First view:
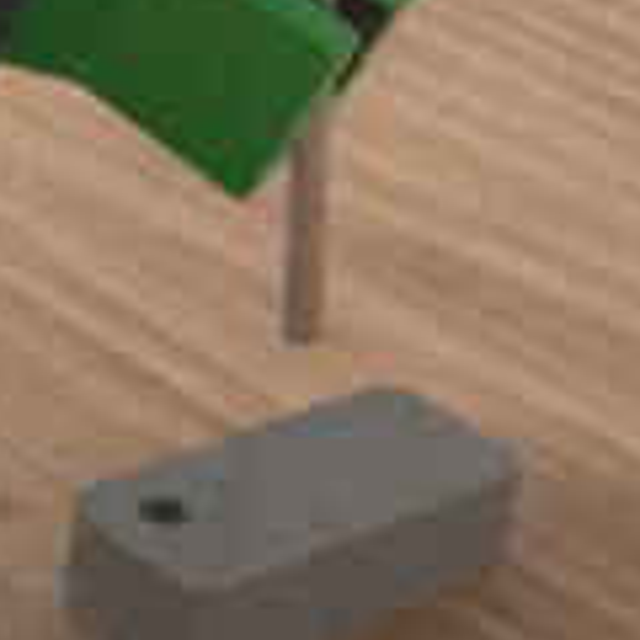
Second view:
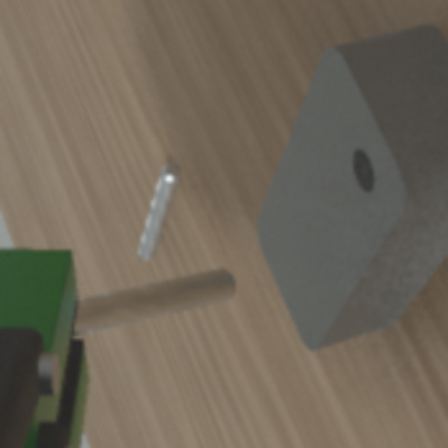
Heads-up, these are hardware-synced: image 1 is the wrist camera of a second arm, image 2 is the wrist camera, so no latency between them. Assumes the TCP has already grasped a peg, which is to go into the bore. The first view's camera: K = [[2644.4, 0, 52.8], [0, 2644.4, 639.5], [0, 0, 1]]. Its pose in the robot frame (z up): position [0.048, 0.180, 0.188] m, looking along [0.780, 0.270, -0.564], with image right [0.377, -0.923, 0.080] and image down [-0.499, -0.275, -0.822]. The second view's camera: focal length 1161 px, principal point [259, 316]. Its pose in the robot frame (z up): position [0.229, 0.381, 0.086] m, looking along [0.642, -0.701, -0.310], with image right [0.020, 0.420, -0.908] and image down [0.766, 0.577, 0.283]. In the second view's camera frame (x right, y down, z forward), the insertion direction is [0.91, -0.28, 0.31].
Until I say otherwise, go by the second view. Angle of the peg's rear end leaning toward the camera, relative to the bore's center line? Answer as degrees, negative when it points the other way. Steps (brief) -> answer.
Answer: Tip at [230, 283]
20 mm back along its center line: [109, 310]
If it were straight, that would be at [106, 320]
The difference has a component of 3.6 px toward the camera
At about 1.32 px/mm, that's 3.6 / 1.32 = 2.7 mm
Its rear end leans asin(2.7 / 20) = 8° that way, so its tip points away from the camera
=> +8

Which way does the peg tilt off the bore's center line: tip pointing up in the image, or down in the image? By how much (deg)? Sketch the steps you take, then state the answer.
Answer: Tip at [230, 283]
20 mm back along its center line: [109, 310]
If it were straight, that would be at [106, 320]
The difference has a component of 9.1 px up in the image
At about 6.79 px/mm, that's 9.1 / 6.79 = 1.3 mm
Its rear end leans asin(1.3 / 20) = 4° that way, so its tip points down in the image
=> Down, 4°

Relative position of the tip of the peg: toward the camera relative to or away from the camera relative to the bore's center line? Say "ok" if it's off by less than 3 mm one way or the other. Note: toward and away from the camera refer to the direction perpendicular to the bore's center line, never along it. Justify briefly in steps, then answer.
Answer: The second view: tip at [230, 283], bore at [363, 170]
The first view: tip at [302, 339], bore at [162, 511]
Let g be the gap along the axis, d the offset away from the second view's camera, and s the offset downward in the second view
s ≈ 10.5 mm
In the second view it looks 23.9 mm out along the axis: 0.91 g + 0.42 d - 0.01 s = 23.9
In the first view it looks 14.8 mm across the axis (right is positive): 0.93 d - 0.37 s = 14.8
Solving: g = 17.1 mm, d = 20.1 mm
=> Away

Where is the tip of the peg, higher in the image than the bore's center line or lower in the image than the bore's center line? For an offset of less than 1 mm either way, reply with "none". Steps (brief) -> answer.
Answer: Tip at [230, 283], bore at [363, 170]
Gap along the axis ≈ 17.2 mm
Pushed straight in, it lands at [330, 253]
Its miss has a component of 70.4 px down in the image
Scale that way ≈ 6.68 px/mm
Offset = 70.4 / 6.68 = 10.5 mm
=> Lower
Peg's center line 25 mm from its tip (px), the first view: [308, 165]
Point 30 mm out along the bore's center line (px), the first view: [188, 296]
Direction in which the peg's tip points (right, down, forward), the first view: [0.03, 0.76, 0.65]
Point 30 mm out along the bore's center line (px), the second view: [164, 225]
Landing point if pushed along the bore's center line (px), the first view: [284, 456]

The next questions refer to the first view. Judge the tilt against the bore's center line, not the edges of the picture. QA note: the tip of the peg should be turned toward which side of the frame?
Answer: Left

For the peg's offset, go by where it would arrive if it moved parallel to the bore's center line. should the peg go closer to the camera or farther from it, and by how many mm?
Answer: closer to the camera, 17.7 mm

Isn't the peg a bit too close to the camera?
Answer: No

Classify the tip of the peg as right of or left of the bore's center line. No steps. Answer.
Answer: Right
